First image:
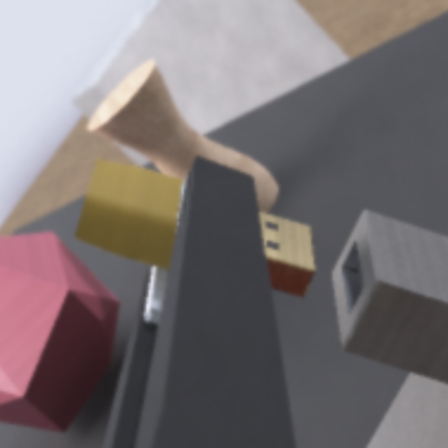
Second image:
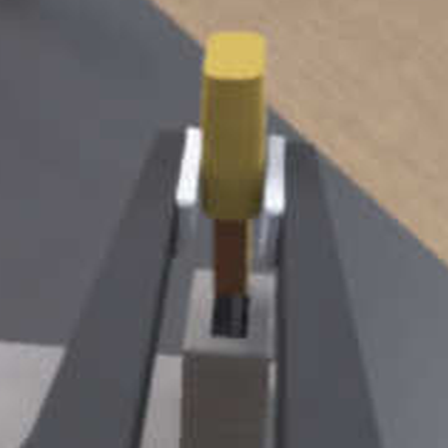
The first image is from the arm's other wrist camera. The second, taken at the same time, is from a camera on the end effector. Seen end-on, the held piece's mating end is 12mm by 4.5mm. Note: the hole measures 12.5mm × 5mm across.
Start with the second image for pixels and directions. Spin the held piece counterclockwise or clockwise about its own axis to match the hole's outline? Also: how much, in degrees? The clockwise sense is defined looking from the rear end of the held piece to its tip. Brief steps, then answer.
Across its tip, its midline runs from (215, 269) to (250, 270)
Matched to the hole, that would run from (215, 269) to (250, 270)
So it's rolled about 0°
Final answer: 0 degrees
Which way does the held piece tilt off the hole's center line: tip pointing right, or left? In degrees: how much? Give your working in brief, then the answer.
Tip at (232, 270)
30 mm back along its center line: (235, 58)
If it were straight, that would be at (245, 59)
The difference has a component of 10.3 px left
At about 8.49 px/mm, that's 10.3 / 8.49 = 1.2 mm
Its rear end leans asin(1.2 / 30) = 2° that way, so its tip points right
Final answer: Right, 2 degrees
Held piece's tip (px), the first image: (307, 261)
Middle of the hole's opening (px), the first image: (352, 276)
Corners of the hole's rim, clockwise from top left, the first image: (355, 238), (364, 286), (348, 317), (341, 267)
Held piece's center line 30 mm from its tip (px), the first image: (89, 198)
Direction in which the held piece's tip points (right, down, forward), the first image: [0.96, 0.27, 0.06]
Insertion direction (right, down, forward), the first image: [0.95, 0.31, 0.08]
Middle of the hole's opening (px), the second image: (230, 309)
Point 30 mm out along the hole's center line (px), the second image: (242, 107)
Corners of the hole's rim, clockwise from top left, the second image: (215, 281), (250, 284), (247, 339), (209, 336)
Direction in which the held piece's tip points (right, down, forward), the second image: [0.02, 0.87, 0.49]
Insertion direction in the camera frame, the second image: [-0.03, 0.87, 0.49]
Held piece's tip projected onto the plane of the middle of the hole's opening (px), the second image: (230, 309)
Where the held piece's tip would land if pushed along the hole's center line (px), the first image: (352, 276)
